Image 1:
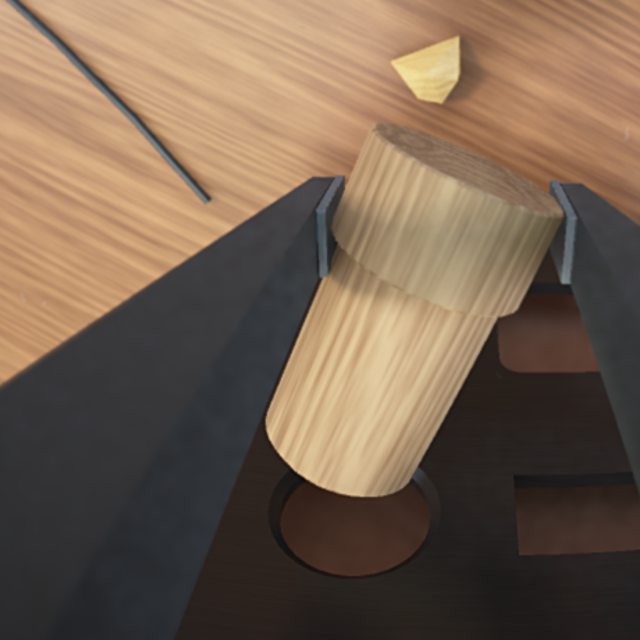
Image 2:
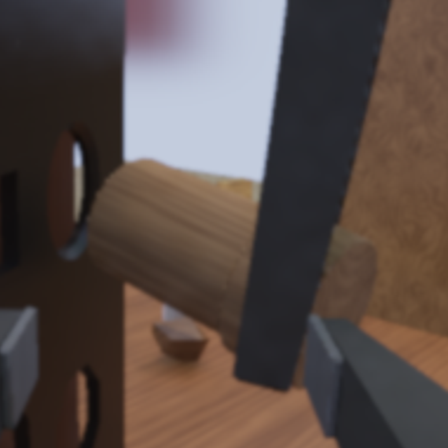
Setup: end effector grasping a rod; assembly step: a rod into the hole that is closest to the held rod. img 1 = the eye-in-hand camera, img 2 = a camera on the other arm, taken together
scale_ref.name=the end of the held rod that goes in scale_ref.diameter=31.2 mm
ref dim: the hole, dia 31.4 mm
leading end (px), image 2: (125, 213)
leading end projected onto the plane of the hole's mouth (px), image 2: (80, 209)
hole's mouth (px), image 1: (354, 508)
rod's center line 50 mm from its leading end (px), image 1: (440, 231)
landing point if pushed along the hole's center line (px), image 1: (341, 486)
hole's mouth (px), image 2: (75, 190)
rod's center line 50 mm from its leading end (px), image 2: (289, 293)
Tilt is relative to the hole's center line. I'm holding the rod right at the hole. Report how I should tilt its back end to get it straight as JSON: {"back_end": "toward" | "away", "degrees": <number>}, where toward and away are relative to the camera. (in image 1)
{"back_end": "toward", "degrees": 8}
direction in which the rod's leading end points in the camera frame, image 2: [-0.74, -0.40, 0.54]
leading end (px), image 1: (337, 448)
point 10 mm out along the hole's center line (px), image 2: (112, 193)
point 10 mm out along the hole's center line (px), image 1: (351, 478)
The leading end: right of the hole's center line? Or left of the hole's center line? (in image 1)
left
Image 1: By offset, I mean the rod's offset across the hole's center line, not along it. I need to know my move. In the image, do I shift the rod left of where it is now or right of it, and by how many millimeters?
Right of it, 2.1 mm
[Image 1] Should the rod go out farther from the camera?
No
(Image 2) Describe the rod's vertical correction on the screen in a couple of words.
Move it up
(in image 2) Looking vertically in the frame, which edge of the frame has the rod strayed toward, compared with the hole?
The bottom edge
